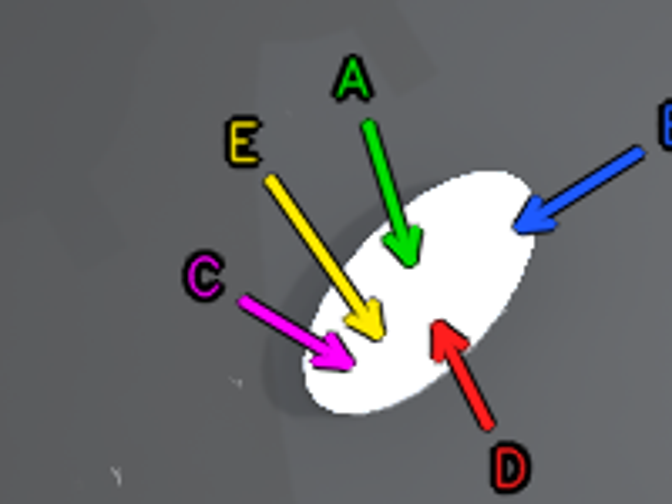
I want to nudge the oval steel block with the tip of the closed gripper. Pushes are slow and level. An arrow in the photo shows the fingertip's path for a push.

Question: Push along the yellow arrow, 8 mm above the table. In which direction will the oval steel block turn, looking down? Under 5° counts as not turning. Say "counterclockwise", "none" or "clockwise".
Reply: counterclockwise
